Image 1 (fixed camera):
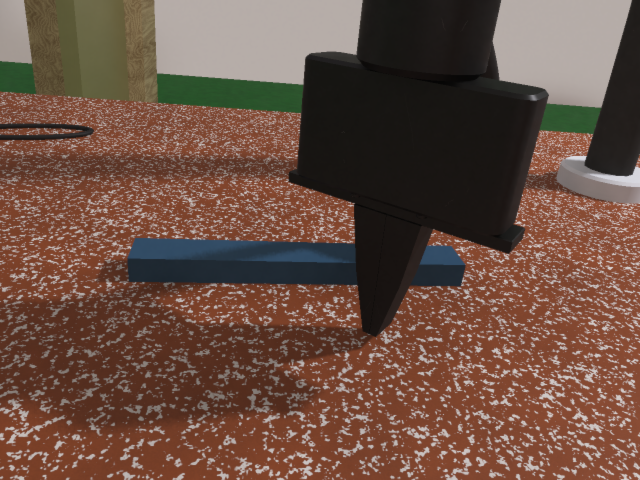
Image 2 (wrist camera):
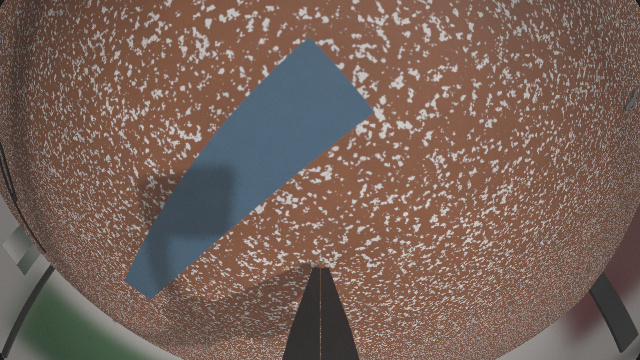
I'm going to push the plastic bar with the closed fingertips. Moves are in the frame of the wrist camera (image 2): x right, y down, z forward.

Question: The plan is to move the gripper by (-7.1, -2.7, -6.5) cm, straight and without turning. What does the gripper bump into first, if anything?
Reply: Nothing
